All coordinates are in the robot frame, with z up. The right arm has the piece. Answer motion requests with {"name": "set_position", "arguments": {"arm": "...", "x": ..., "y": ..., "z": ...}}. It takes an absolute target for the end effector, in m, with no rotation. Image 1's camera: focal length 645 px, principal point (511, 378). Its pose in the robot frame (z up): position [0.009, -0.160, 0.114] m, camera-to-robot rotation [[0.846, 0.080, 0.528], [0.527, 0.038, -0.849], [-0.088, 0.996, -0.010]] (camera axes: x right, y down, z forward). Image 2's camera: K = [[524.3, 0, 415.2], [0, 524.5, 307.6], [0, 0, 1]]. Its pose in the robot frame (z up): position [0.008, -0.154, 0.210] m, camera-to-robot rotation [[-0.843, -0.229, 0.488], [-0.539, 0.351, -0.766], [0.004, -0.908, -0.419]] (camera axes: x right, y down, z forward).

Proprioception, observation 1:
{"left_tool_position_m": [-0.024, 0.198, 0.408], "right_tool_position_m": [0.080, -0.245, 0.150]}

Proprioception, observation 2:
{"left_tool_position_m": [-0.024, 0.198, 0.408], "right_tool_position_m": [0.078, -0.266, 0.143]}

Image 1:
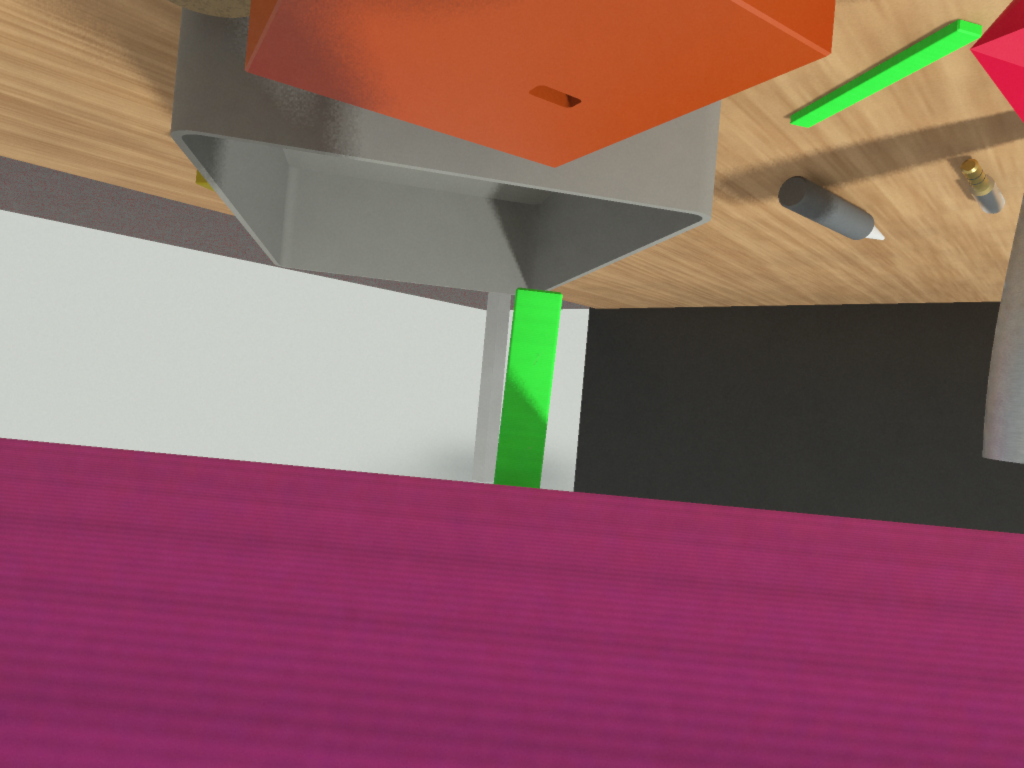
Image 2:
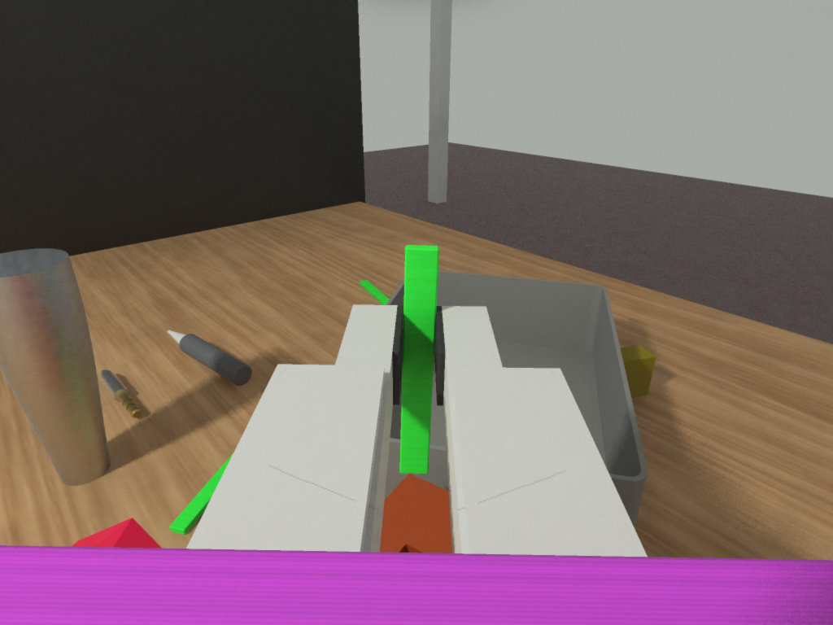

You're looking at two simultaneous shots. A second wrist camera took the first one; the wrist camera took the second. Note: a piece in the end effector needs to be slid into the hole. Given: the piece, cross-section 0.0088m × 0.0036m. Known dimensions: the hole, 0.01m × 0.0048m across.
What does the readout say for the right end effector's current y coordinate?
-0.266 m

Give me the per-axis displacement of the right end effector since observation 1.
[-0.002, -0.021, -0.007]

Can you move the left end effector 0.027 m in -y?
{"name": "set_position", "arguments": {"arm": "left", "x": -0.024, "y": 0.171, "z": 0.408}}

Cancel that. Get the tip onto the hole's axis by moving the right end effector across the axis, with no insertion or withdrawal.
{"name": "set_position", "arguments": {"arm": "right", "x": 0.078, "y": -0.266, "z": 0.143}}
